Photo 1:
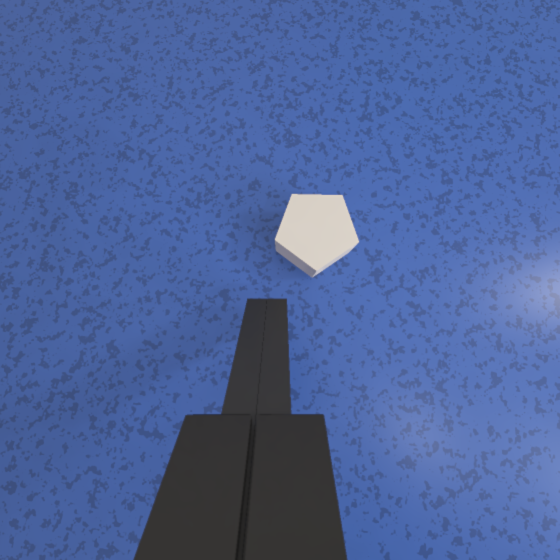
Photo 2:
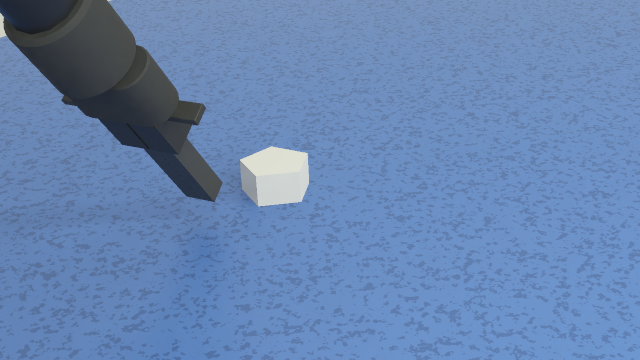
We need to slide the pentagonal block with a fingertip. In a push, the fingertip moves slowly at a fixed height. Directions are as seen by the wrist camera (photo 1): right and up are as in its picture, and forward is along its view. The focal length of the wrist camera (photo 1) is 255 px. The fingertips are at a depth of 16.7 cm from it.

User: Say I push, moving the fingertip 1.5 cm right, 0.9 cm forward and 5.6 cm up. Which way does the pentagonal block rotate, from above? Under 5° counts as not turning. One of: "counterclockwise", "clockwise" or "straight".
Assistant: clockwise

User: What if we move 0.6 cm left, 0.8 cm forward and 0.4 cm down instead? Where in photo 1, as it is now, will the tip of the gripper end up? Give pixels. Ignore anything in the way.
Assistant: (259, 314)

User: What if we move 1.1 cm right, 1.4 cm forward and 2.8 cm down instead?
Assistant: (283, 346)

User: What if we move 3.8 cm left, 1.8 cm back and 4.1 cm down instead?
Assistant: (200, 382)

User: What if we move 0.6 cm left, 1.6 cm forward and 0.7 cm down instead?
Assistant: (260, 316)

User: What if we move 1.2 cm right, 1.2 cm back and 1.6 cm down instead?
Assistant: (286, 337)

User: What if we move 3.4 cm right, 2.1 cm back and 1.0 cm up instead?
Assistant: (325, 296)

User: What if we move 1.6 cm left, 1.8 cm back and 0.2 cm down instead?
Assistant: (238, 316)

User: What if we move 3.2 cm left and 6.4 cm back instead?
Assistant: (180, 327)
